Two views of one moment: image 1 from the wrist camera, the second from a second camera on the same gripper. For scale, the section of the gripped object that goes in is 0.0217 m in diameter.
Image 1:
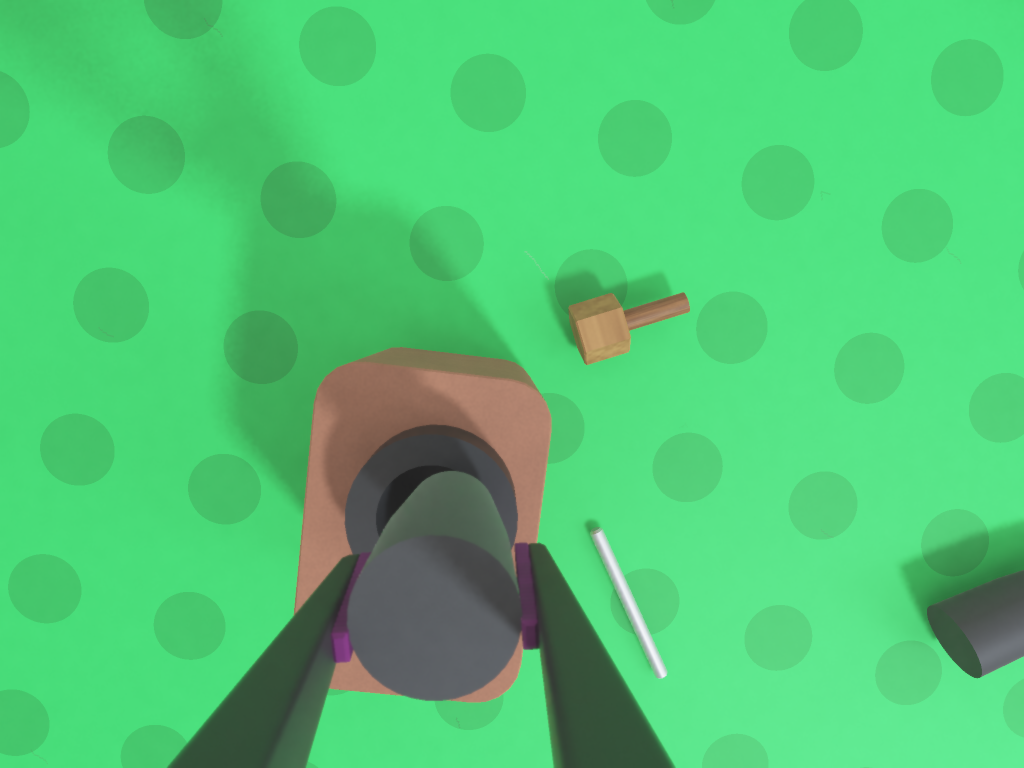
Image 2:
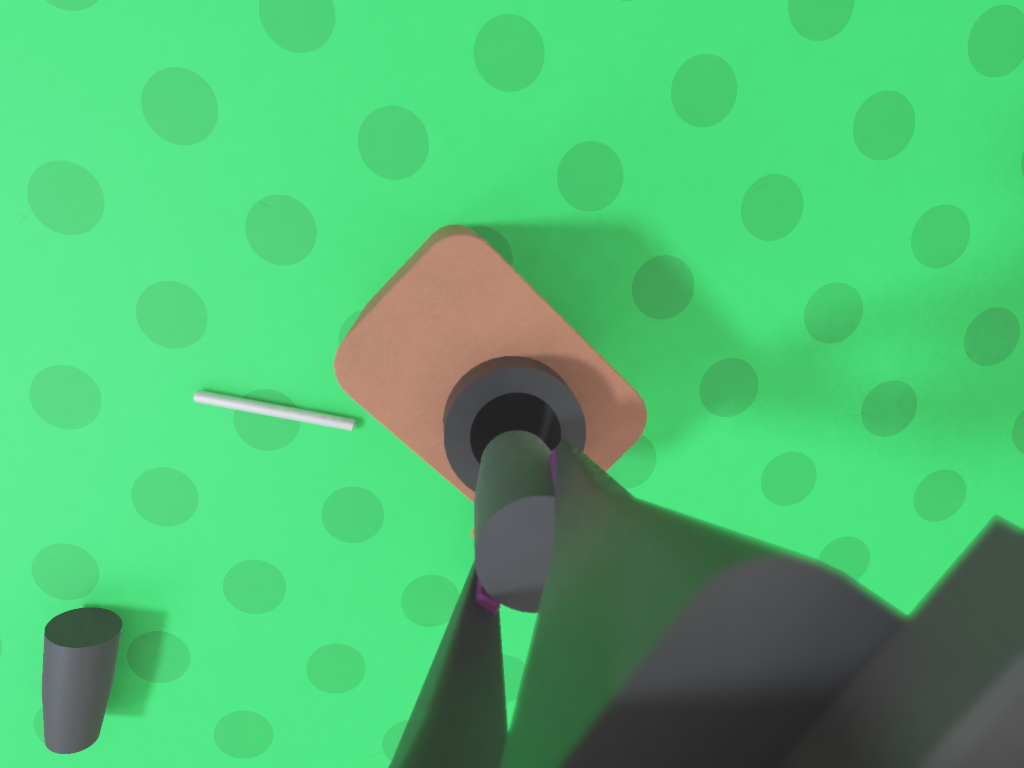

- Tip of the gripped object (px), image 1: (451, 513)
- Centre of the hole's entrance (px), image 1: (431, 519)
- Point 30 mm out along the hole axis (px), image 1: (416, 575)
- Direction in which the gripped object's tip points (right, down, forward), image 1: [-0.04, -0.12, 0.99]
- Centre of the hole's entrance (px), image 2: (515, 436)
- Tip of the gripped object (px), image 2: (516, 463)
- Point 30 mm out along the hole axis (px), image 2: (532, 485)
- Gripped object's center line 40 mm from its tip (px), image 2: (535, 541)
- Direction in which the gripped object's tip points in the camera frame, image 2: [-0.08, -0.25, 0.96]
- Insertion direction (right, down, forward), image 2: [-0.11, -0.26, 0.96]
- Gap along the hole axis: 5.0 mm
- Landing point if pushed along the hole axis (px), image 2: (513, 456)
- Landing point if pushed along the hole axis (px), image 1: (452, 506)
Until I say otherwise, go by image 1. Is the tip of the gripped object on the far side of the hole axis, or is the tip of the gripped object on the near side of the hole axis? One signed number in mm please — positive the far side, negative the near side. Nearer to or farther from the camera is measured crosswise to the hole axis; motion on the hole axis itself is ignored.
-3.7
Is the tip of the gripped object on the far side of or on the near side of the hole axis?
Near side
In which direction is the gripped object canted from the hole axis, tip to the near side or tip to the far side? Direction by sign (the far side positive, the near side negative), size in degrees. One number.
-1
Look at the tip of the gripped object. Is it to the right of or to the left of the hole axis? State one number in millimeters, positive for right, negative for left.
3.6
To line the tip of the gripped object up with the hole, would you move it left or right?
Left
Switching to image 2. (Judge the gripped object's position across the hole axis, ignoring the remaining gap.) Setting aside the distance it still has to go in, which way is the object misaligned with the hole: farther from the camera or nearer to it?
Farther
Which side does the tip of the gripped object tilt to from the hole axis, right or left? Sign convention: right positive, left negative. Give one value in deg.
1
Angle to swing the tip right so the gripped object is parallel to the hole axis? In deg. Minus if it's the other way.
-1
